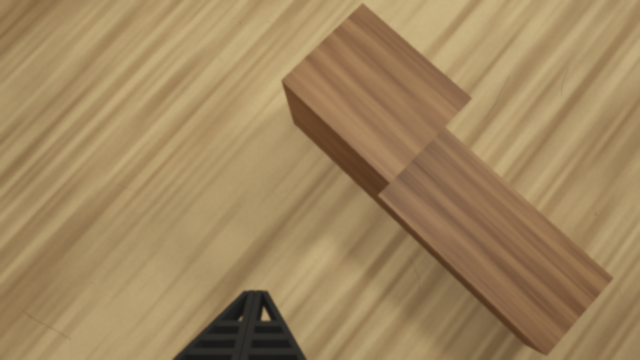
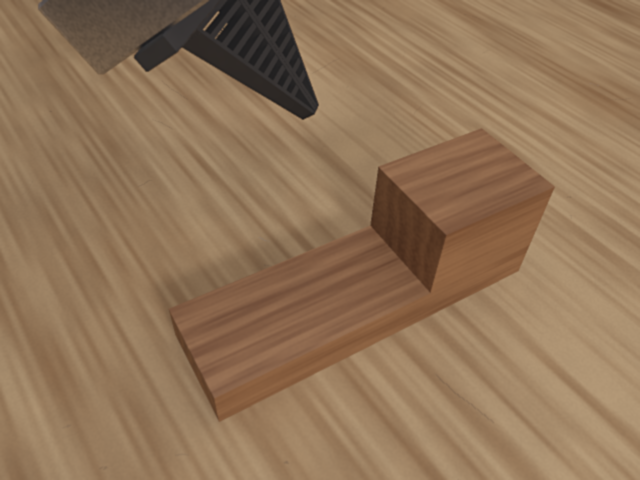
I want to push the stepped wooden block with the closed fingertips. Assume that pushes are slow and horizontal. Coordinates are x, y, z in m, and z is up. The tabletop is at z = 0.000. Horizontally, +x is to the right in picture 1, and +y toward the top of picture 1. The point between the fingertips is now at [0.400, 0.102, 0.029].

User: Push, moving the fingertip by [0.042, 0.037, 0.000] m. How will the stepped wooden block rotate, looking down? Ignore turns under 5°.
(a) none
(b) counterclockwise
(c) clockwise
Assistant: a

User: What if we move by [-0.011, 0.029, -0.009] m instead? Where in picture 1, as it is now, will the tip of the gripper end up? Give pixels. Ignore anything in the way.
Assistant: [232, 204]
